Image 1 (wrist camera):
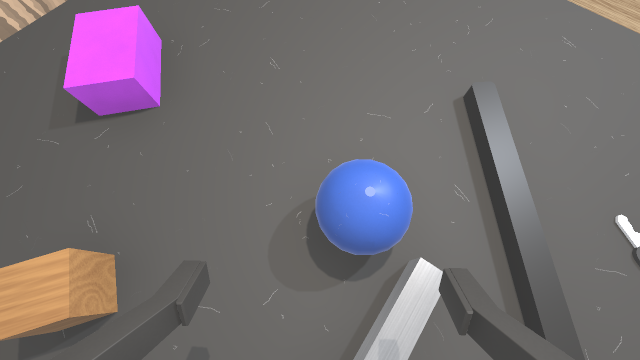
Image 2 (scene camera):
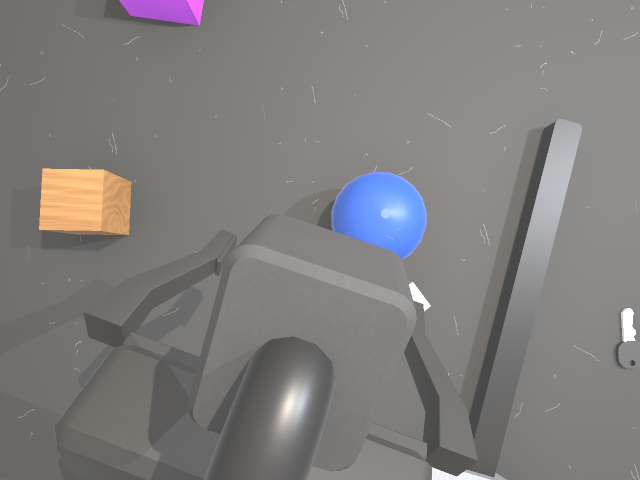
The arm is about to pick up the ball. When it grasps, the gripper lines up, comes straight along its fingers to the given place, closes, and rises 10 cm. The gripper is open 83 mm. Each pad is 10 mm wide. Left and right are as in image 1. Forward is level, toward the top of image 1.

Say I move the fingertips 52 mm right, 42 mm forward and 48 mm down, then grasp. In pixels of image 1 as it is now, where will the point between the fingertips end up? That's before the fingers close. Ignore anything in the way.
[415, 200]

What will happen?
A finger hits the ball on the way in.
